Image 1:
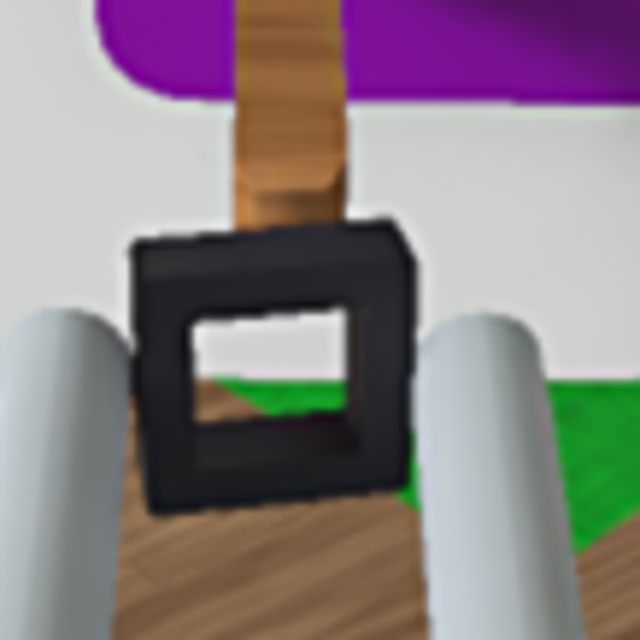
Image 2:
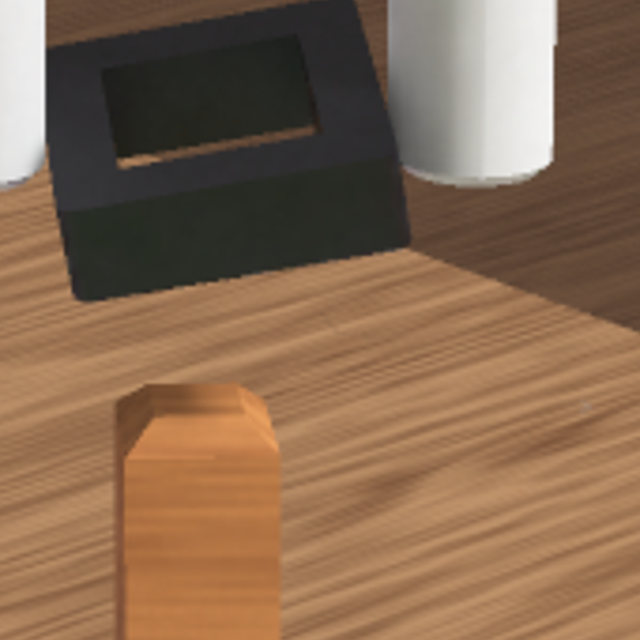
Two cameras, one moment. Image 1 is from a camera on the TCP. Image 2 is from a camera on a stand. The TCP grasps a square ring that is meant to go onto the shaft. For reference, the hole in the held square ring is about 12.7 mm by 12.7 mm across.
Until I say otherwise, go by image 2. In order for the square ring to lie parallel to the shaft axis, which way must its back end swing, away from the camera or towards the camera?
Away
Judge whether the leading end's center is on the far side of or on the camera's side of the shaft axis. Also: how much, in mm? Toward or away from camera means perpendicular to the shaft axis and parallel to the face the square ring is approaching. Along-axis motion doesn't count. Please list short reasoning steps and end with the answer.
Image 2: leading end at (225, 192), shaft at (195, 399)
Image 1: leading end at (264, 345), shaft at (290, 216)
Let g be the gap along the axis, d the offset away from image 2's camera, and s the offset to the right in image 2
s ≈ 1.9 mm
In image 2 it looks 13.0 mm out along the axis: 0.93 g + 0.37 d = 13.0
In image 1 it looks 9.9 mm out along the axis: 0.62 g + 0.78 d - 0.1 s = 9.9
Solving: g = 12.9 mm, d = 2.7 mm
=> Far side, 2.7 mm
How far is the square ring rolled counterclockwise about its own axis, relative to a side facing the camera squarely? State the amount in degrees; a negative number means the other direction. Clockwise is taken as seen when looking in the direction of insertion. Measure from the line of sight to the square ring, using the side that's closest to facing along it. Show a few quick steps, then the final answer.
Across its leading end, its midline runs from (62, 221) to (390, 164)
Square to the camera, that would run from (61, 219) to (391, 165)
So it's rolled about 1° counterclockwise
=> 1
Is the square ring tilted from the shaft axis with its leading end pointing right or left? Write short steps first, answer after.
Leading end at (225, 192)
10 mm back along its center line: (201, 56)
If it were straight, that would be at (226, 41)
The difference has a component of 24.9 px left
At about 16.19 px/mm, that's 24.9 / 16.19 = 1.5 mm
Its back end leans asin(1.5 / 10) = 9° that way, so its leading end points right
=> Right
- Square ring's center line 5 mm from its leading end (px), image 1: (276, 378)
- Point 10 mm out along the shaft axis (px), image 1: (291, 296)
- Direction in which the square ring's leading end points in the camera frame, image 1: [-0.14, -0.37, 0.92]
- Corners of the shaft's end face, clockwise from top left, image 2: (147, 384), (236, 382), (245, 416), (154, 417)
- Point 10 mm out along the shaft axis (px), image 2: (195, 250)
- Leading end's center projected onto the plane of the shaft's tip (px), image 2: (225, 384)
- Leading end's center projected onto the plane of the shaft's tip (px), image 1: (264, 241)
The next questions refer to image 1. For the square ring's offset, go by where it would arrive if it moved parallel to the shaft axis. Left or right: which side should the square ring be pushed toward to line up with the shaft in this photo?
right
